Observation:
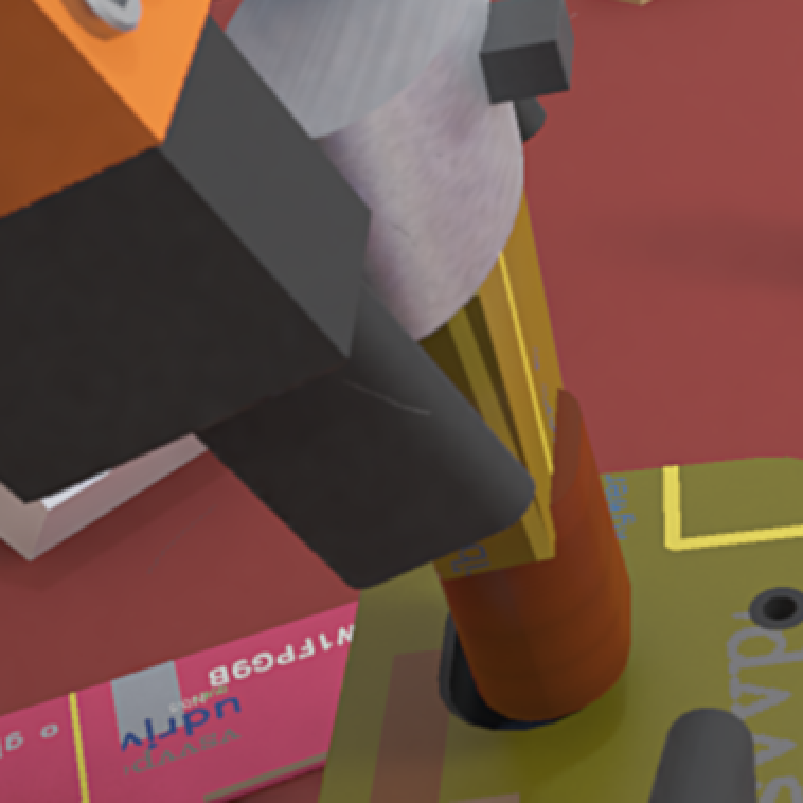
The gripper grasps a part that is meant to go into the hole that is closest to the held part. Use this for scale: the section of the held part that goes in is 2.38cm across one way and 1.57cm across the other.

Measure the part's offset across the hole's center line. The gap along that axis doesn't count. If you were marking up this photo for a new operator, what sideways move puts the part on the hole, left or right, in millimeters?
Left, 2.8 mm
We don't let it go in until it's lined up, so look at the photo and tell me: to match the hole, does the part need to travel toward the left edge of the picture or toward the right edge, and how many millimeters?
Toward the left edge, 2.8 mm
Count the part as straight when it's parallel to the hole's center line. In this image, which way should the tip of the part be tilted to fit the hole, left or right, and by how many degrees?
Left, 7 degrees
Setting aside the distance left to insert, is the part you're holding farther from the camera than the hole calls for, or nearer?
Nearer
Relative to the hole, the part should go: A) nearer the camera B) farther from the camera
B
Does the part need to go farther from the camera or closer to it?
Farther from the camera, by 6.3 mm.
